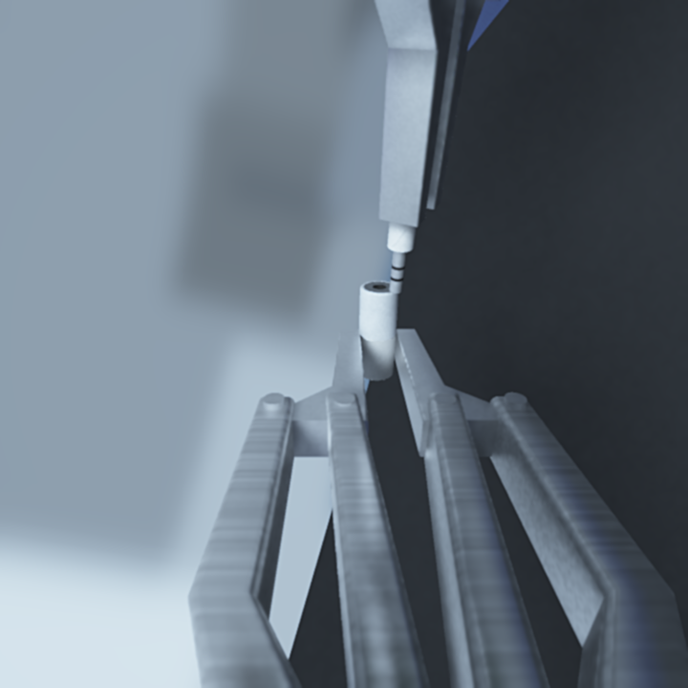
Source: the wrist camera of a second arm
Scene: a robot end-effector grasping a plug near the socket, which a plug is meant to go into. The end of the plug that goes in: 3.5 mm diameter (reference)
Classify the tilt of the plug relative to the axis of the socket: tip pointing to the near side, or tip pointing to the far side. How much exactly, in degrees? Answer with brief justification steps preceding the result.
If it were straight, the plug would be seen about 69° from end-on
It's seen about 59° from end-on
Its rear end leans 69 - 59 = 10° to the near side, so its tip points to the far side
Answer: 10 degrees to the far side
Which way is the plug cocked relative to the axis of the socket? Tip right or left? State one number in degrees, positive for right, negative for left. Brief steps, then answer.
Tip at (395, 291)
10 mm back along its center line: (398, 260)
If it were straight, that would be at (397, 257)
The difference has a component of 1.3 px right
At about 3.67 px/mm, that's 1.3 / 3.67 = 0.4 mm
Its rear end leans asin(0.4 / 10) = 2° that way, so its tip points left
Answer: -2
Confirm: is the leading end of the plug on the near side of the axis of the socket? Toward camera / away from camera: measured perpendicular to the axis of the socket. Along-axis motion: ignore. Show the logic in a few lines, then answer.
Tip at (395, 291), socket at (379, 287)
Gap along the axis ≈ 0.4 mm
Pushed straight in, it lands at (395, 292)
Its miss has a component of 5.1 px to the near side
Scale that way ≈ 1.22 px/mm
Offset = 5.1 / 1.22 = 4.2 mm
Answer: yes
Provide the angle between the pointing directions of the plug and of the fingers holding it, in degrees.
0
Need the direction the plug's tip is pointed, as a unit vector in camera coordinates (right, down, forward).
[-0.02, 0.79, 0.62]
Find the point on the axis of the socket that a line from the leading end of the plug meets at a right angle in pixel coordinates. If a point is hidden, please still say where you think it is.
(379, 285)
